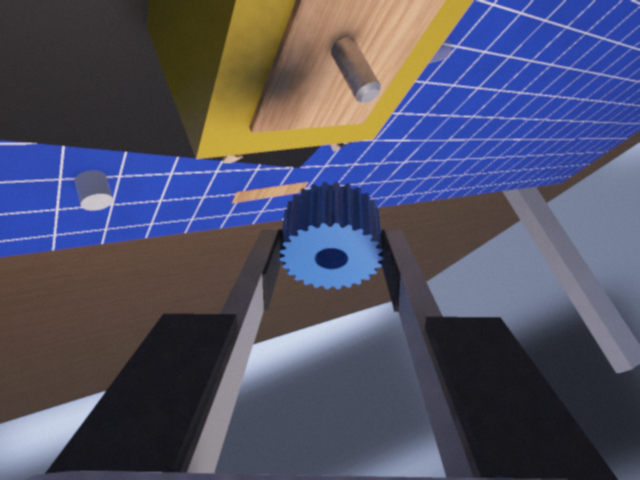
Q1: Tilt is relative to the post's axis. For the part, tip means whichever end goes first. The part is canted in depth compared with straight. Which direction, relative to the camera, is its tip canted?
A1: Away from the camera
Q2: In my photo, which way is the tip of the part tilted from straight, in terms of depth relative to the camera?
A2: Away from the camera
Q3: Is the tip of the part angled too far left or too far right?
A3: Too far right
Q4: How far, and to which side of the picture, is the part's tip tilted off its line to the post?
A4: 15° to the right
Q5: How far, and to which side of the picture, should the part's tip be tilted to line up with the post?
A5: 15° to the left
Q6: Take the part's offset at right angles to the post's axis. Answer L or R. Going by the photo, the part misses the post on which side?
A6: L
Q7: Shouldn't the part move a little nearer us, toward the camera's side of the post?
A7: Yes
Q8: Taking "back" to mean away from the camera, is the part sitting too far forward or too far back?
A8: too far back
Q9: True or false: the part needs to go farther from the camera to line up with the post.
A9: False
